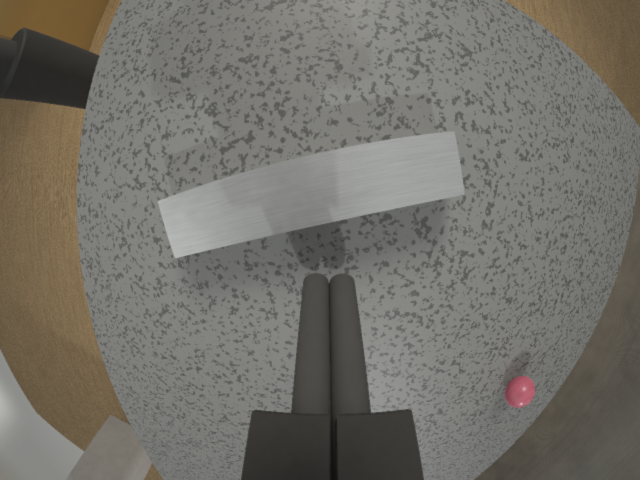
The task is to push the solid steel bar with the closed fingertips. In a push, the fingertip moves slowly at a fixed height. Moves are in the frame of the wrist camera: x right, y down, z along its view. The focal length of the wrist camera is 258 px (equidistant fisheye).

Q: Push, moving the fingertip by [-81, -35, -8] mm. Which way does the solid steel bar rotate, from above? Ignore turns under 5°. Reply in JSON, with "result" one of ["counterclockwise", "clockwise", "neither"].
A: {"result": "clockwise"}
